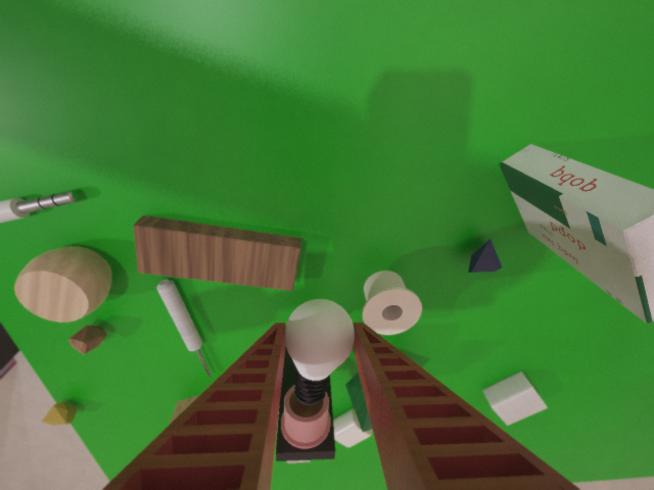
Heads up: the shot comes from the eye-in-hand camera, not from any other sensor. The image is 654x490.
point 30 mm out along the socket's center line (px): [307, 362]
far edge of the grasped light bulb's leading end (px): [309, 382]
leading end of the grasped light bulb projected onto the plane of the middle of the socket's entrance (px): [309, 400]
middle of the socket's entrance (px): [306, 400]
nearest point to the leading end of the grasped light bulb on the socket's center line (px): [306, 393]
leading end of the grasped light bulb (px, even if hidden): [309, 393]
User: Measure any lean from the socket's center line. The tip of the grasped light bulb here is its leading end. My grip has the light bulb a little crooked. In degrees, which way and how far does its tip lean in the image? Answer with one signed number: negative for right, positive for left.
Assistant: 6°
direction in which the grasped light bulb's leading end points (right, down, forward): [-0.15, 0.93, 0.32]
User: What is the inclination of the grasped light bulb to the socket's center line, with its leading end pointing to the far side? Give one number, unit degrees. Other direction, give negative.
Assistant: -10
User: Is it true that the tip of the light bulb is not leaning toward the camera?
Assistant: No
